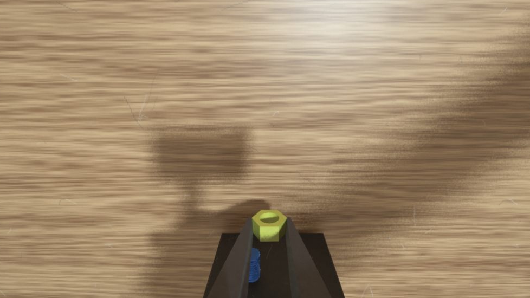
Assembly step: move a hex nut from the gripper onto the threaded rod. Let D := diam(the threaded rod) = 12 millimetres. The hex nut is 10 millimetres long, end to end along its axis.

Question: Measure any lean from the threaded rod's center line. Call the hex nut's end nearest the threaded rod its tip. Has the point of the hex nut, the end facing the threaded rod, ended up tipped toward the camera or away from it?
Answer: Toward the camera

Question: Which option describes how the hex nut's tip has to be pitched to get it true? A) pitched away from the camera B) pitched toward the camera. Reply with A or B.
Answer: A

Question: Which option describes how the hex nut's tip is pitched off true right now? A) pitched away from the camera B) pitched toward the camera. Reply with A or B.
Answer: B

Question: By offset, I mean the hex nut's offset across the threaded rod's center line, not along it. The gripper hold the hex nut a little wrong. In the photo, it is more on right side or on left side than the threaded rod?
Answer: Right side

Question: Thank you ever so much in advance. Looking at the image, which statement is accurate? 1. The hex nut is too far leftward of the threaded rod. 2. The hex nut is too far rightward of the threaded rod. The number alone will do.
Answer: 2

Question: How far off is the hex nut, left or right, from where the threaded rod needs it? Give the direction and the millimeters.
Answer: 12.1 mm right
